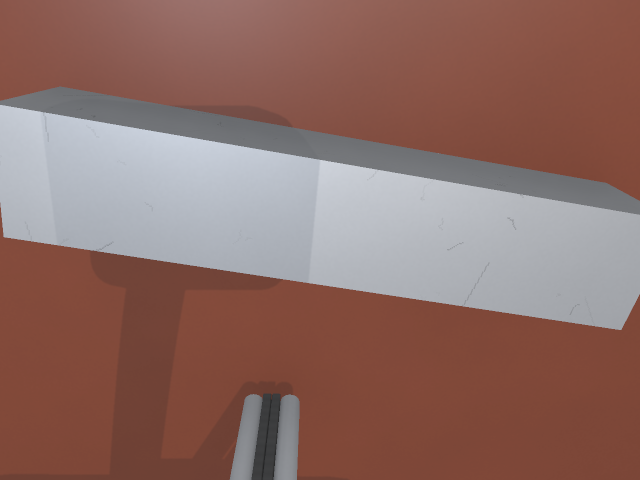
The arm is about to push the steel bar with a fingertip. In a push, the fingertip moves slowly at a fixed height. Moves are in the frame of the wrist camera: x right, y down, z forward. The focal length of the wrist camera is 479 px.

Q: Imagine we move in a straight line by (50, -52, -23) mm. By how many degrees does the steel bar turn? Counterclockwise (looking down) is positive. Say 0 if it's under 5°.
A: 17

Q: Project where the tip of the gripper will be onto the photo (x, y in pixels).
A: (477, 215)
